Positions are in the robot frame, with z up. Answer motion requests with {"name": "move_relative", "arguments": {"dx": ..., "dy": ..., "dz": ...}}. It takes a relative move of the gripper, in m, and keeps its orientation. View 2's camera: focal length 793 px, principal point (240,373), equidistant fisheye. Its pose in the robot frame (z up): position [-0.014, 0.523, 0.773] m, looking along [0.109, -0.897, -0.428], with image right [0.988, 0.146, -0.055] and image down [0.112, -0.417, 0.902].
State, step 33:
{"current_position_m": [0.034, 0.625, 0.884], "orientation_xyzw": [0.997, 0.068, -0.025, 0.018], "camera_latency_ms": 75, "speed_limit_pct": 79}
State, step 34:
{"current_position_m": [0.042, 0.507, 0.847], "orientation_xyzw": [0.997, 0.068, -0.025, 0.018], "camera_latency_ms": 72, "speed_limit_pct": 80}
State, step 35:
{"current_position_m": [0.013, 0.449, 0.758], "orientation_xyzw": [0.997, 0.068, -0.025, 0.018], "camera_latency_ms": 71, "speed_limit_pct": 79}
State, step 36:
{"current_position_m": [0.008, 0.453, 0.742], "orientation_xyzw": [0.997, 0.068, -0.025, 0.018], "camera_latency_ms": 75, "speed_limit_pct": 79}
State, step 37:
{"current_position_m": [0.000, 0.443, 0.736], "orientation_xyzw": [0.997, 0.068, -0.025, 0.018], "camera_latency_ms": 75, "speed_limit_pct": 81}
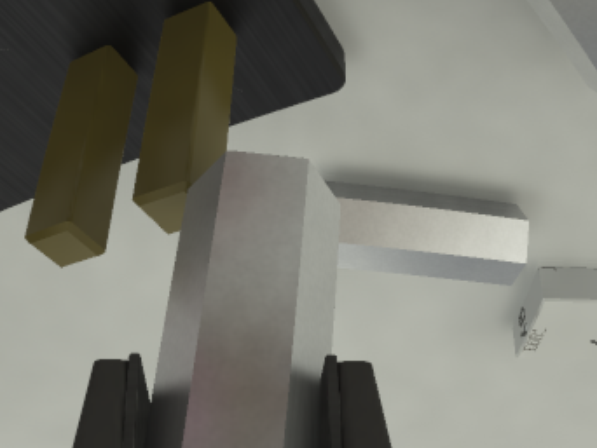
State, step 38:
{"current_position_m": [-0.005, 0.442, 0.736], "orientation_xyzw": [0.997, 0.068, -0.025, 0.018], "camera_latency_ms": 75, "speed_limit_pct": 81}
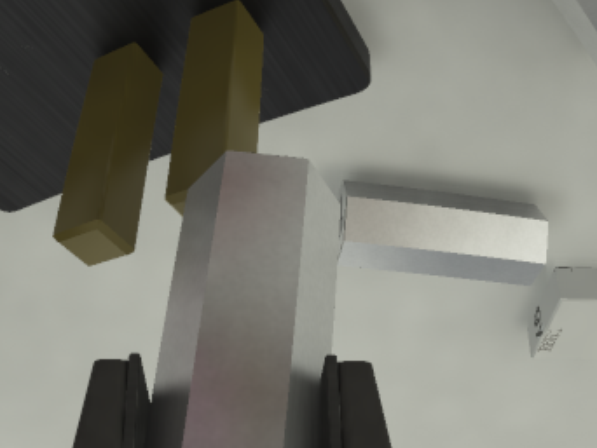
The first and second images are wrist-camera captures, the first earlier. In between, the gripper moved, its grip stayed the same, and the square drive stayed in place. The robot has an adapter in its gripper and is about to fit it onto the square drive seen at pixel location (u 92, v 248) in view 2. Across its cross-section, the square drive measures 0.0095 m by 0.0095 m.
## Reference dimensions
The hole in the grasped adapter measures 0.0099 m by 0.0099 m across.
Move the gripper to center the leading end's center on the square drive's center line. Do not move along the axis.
{"name": "move_relative", "arguments": {"dx": -0.023, "dy": -0.022, "dz": 0.000}}
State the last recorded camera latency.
75 ms
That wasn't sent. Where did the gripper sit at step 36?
[0.008, 0.453, 0.742]
